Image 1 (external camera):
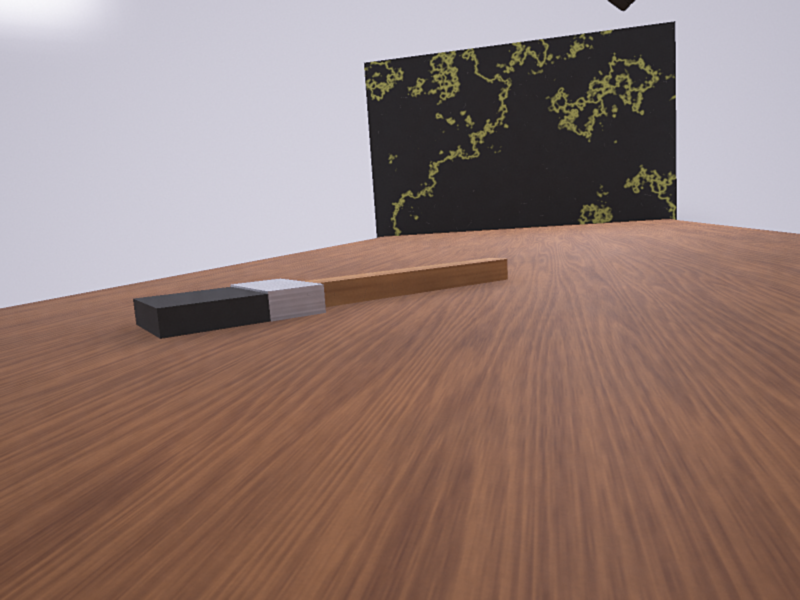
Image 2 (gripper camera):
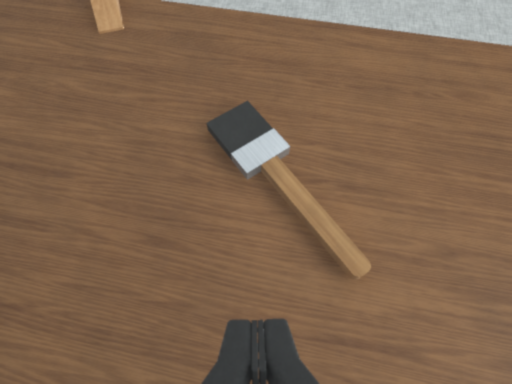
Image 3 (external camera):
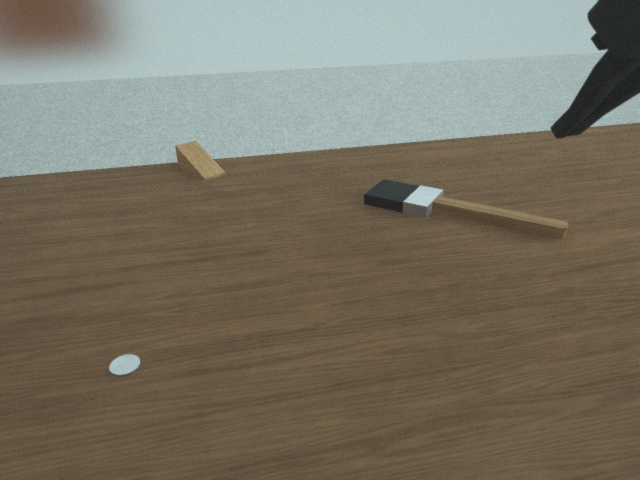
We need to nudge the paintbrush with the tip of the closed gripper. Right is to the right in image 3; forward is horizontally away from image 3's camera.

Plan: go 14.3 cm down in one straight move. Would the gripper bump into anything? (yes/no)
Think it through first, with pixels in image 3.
Path of the gripper's tip: [565, 130] to [527, 299]
Height above the table: 12.6 cm to -1.7 cm
After 12.4 cm, a finger hits the table at [539, 284].
Answer: yes
